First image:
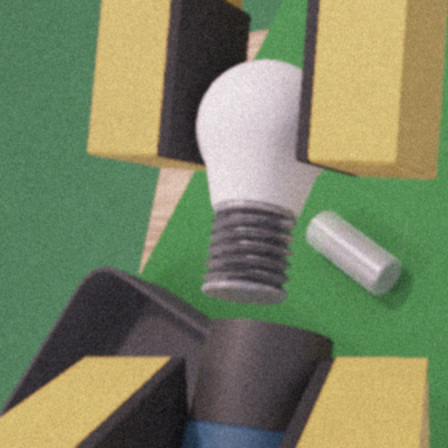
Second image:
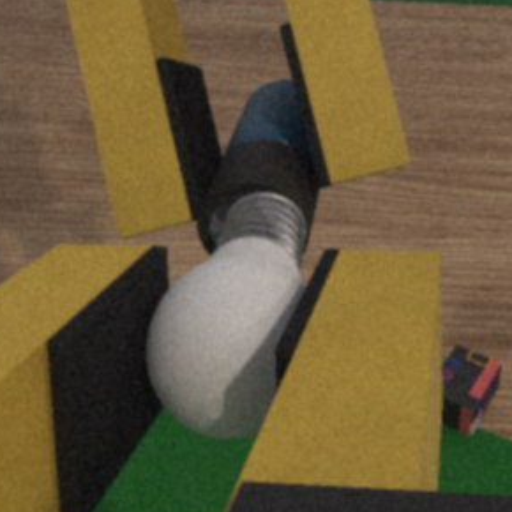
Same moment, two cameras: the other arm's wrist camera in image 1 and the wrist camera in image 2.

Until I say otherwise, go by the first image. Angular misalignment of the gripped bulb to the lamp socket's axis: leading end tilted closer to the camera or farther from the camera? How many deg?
Farther, 1 degree
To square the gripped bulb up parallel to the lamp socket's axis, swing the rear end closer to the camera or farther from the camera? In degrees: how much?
Farther, 1 degree
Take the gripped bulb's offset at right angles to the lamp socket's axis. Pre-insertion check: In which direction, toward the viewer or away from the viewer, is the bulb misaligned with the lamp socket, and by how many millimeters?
Toward the viewer, 2.1 mm
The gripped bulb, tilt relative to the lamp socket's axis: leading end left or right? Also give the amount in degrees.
Right, 4 degrees
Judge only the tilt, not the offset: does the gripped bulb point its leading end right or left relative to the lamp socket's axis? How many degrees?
Right, 4 degrees
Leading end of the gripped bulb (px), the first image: x=244, y=296
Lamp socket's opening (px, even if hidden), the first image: x=272, y=333
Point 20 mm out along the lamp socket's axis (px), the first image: x=294, y=217
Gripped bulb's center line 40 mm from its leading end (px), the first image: x=275, y=73
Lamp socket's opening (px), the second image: x=252, y=230
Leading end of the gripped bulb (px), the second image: x=266, y=225
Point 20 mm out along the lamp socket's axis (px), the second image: x=227, y=309
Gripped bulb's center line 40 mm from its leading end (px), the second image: x=220, y=404
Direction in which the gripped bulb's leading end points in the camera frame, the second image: [0.02, -0.38, 0.93]
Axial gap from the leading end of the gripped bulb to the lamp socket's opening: 4.7 mm
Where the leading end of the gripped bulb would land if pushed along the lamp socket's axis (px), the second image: x=271, y=209
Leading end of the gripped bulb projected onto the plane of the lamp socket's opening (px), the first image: x=238, y=325
